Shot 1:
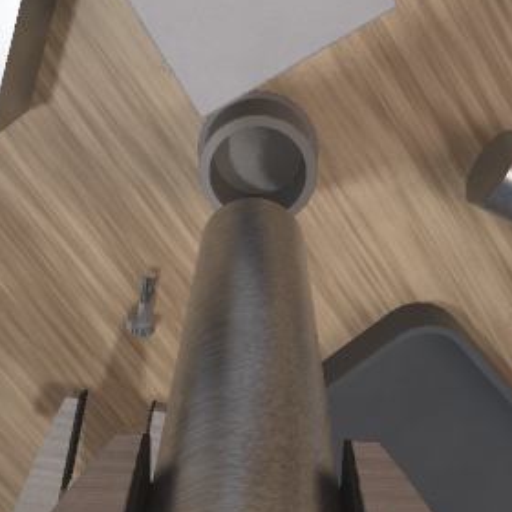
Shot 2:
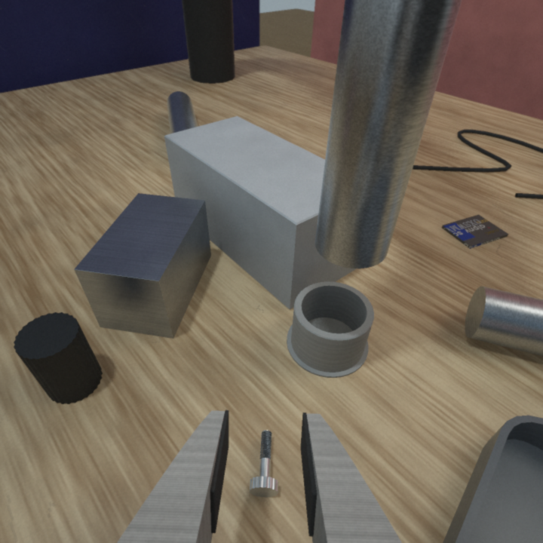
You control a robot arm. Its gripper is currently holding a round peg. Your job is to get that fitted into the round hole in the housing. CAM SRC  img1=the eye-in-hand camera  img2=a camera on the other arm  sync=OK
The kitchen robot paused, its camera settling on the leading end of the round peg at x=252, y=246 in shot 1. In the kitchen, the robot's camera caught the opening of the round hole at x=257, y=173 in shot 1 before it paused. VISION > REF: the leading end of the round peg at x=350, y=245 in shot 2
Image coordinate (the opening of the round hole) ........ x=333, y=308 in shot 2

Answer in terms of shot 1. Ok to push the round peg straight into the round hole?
No. Shift the round peg 5.9 mm nearer to the camera. Then push it straight in.
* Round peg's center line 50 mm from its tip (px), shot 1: x=249, y=362
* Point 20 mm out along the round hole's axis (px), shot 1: x=257, y=197
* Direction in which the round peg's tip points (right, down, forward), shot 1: [0.02, -0.31, 0.95]
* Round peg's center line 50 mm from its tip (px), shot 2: x=383, y=84
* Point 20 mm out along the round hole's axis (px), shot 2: x=341, y=272
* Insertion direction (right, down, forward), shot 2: [-0.01, 0.73, 0.68]
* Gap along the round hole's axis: 37.8 mm
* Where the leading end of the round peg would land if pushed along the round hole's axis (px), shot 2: x=335, y=318
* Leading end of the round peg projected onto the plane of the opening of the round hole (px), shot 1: x=254, y=193
